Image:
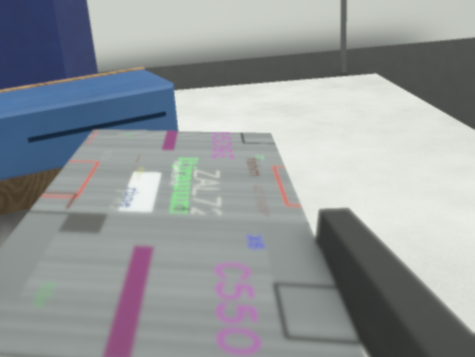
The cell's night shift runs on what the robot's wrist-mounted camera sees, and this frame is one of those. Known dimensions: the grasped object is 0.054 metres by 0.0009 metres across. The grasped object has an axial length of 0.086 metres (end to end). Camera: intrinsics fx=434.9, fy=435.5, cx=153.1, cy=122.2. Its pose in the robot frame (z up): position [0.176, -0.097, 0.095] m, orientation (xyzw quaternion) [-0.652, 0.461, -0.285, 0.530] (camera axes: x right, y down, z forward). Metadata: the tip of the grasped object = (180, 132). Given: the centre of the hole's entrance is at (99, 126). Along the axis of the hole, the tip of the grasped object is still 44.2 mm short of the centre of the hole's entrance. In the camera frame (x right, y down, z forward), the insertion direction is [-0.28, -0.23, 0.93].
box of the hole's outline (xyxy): [27, 111, 165, 143]
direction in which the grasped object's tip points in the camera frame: [0.12, -0.30, 0.95]
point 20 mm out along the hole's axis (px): (109, 140)
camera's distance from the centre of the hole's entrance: 17.2 cm
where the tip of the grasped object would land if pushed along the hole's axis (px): (142, 104)
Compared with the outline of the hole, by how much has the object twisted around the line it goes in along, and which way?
Clockwise, 5.5°.
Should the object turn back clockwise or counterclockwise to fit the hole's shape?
counterclockwise
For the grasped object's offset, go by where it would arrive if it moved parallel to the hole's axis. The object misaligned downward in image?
No
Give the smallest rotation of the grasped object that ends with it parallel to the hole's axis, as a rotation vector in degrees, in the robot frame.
[0, 1, 23]
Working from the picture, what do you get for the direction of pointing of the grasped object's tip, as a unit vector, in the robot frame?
[0.95, 0.30, 0.01]
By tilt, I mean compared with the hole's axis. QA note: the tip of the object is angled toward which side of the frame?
Right
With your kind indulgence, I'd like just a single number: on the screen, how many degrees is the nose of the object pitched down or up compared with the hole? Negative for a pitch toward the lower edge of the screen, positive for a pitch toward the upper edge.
+3.5°
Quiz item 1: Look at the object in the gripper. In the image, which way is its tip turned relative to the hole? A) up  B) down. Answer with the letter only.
A
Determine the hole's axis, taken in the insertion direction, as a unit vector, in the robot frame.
[0.76, 0.66, 0.00]
